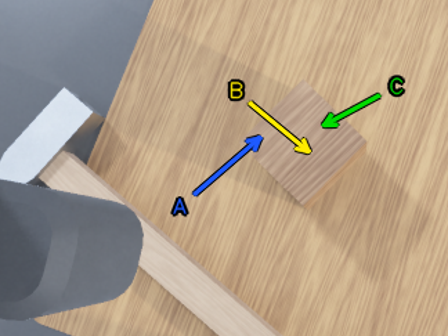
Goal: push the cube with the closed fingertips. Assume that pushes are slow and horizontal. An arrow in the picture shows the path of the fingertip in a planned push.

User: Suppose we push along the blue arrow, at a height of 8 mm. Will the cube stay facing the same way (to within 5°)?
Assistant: No.
